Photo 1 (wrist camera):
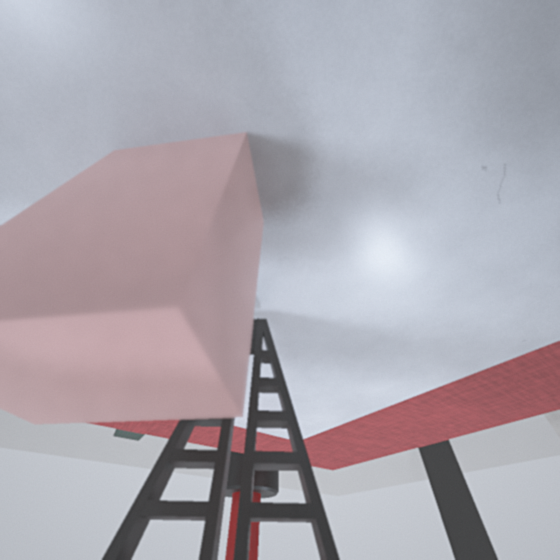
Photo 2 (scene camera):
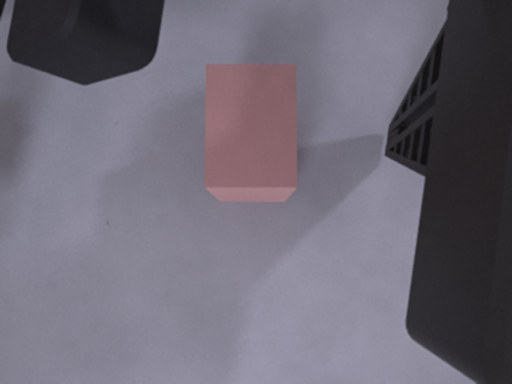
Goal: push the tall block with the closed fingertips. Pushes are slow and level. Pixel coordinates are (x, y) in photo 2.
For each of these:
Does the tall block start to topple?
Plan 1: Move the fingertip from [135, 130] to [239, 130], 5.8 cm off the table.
Yes
